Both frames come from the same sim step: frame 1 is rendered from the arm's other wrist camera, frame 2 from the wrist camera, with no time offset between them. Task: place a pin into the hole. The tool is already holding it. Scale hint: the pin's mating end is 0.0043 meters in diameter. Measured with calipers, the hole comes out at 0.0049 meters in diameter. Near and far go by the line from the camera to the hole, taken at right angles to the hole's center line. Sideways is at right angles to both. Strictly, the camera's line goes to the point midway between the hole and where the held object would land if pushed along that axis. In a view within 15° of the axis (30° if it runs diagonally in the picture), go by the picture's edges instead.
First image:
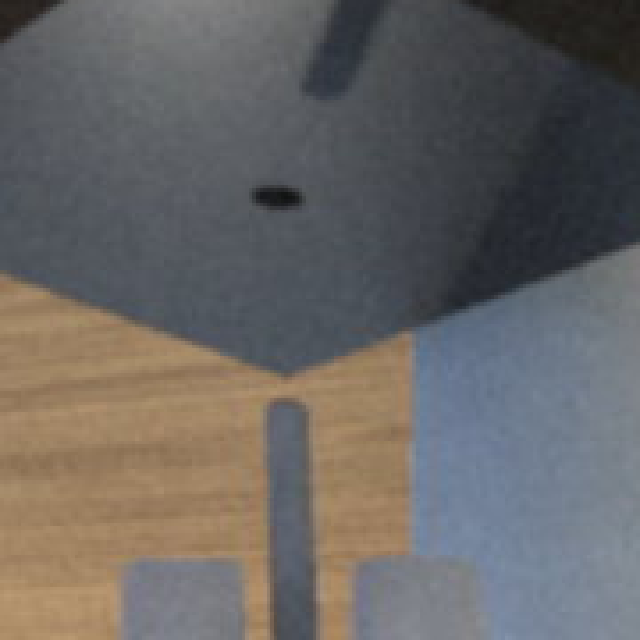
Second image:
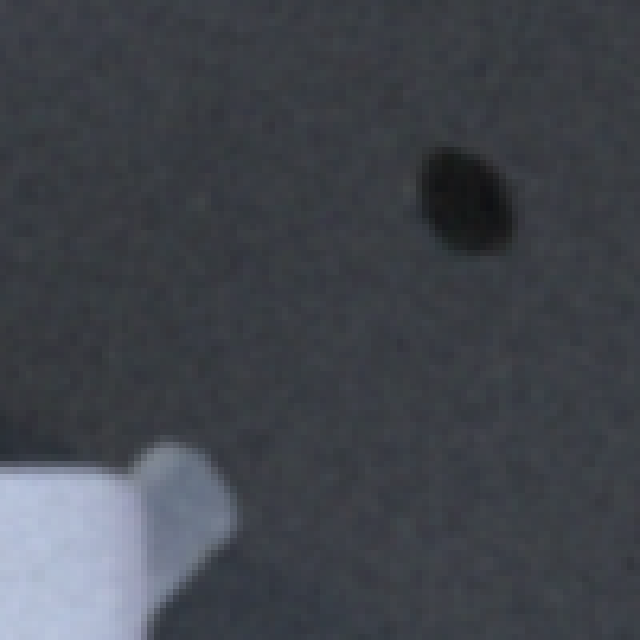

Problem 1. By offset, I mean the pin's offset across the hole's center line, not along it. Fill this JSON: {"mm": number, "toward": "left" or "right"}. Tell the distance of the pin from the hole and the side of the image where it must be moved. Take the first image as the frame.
{"mm": 1.6, "toward": "left"}
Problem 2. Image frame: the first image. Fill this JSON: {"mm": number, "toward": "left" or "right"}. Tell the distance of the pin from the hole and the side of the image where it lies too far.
{"mm": 1.6, "toward": "right"}
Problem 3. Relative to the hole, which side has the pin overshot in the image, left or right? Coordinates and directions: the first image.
Right
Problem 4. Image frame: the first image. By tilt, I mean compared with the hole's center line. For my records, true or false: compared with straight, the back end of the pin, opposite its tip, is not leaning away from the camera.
False
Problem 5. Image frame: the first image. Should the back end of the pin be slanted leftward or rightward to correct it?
It should be slanted leftward.
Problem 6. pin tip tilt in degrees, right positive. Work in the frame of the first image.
-4
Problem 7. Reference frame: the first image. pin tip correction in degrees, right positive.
4
